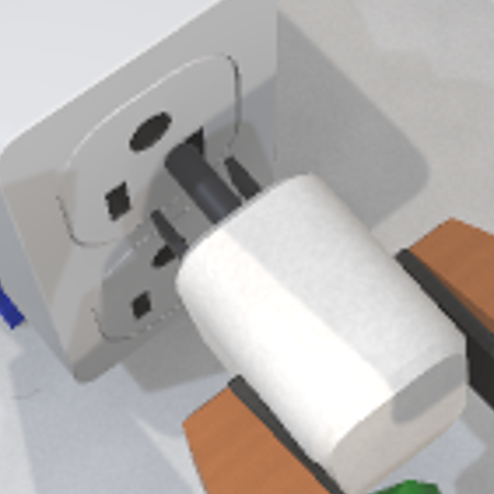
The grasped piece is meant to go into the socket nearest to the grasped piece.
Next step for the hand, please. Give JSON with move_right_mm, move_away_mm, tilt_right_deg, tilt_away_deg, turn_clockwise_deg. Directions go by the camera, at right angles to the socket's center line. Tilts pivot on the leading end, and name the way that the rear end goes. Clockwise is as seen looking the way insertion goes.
{"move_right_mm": -1.4, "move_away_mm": -9.4, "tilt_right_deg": 1, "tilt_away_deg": 7, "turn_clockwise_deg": 7}

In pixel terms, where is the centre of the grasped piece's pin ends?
[186, 176]

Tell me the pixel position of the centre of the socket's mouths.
[153, 156]

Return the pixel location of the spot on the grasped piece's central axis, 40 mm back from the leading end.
[368, 391]

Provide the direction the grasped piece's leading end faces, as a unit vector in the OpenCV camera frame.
[-0.58, -0.71, 0.40]

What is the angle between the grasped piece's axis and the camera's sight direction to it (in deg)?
59°

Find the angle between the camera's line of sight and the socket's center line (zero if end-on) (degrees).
64°

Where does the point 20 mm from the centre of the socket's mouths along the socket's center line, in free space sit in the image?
[251, 265]

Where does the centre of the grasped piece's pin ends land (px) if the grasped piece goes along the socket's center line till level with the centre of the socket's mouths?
[182, 171]

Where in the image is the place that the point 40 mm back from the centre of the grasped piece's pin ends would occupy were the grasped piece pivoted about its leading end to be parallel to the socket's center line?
[381, 393]

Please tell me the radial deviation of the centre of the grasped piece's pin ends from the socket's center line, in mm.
9.5 mm
